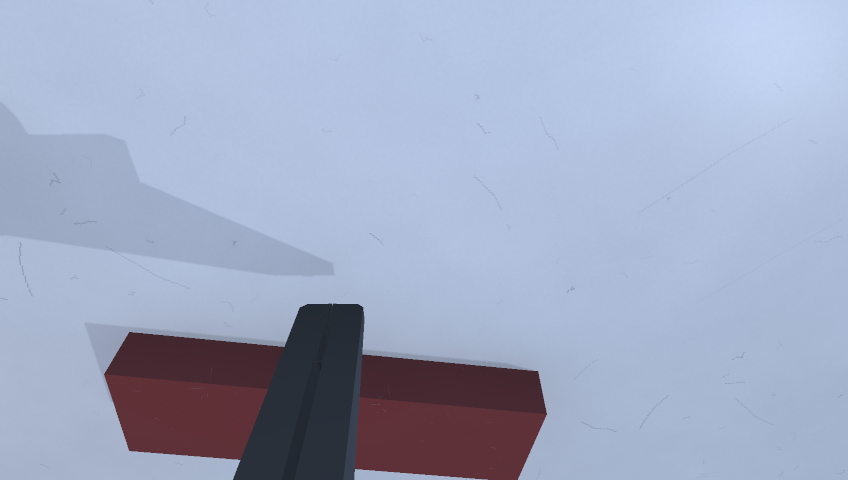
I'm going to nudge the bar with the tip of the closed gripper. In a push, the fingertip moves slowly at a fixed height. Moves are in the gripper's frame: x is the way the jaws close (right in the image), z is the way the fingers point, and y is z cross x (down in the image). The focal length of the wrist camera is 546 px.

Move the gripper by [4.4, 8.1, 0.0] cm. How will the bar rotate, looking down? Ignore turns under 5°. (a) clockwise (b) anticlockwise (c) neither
a

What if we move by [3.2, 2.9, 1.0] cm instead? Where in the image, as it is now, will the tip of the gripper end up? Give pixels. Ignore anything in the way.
[455, 354]
